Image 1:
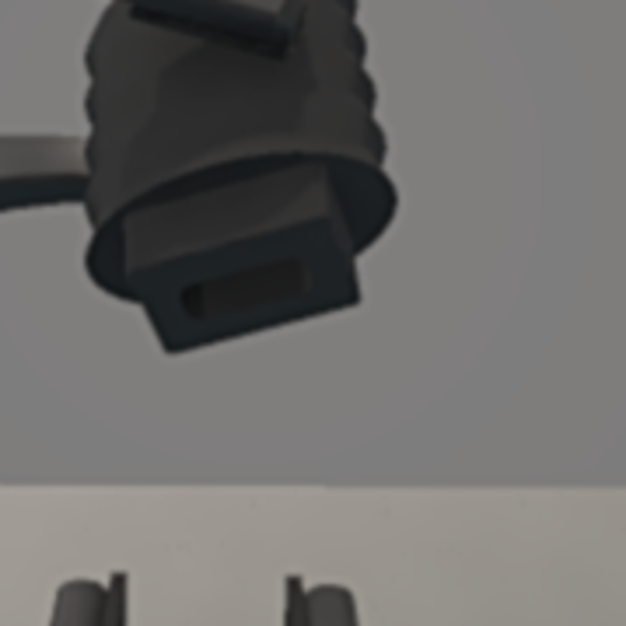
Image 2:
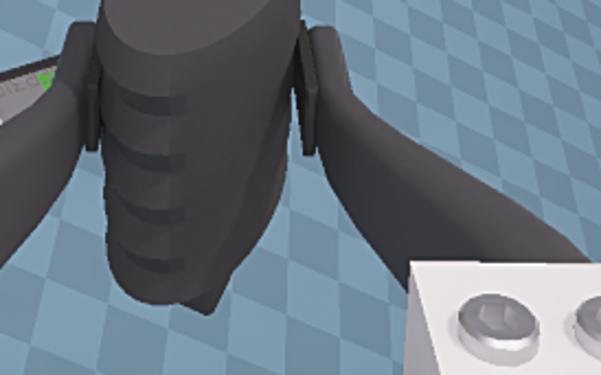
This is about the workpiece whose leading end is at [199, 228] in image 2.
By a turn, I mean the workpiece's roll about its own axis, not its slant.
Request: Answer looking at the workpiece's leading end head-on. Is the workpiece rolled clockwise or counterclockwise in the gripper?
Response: Counterclockwise
